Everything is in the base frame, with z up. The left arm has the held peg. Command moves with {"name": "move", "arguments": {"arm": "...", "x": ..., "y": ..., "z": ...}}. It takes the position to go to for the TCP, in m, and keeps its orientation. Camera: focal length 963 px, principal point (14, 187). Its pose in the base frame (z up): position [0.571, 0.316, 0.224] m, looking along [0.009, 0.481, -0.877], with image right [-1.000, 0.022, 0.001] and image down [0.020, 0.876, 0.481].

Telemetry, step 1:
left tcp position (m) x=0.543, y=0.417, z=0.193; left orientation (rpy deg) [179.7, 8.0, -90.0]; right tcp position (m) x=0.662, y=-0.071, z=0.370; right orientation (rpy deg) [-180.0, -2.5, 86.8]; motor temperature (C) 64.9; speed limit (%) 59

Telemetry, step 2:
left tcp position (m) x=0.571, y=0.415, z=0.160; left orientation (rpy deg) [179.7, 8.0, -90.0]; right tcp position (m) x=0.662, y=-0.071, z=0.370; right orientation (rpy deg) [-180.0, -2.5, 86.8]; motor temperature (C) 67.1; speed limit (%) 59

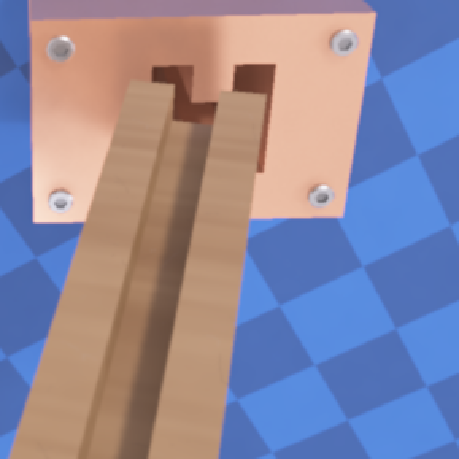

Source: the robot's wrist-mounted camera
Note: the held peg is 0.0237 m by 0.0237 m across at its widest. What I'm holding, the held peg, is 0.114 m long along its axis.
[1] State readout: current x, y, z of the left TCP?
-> x=0.571, y=0.415, z=0.160
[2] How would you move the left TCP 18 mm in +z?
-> {"name": "move", "arguments": {"arm": "left", "x": 0.571, "y": 0.415, "z": 0.178}}
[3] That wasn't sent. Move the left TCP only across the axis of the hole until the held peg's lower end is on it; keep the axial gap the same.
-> {"name": "move", "arguments": {"arm": "left", "x": 0.565, "y": 0.418, "z": 0.160}}
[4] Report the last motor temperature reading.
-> 67.1 C
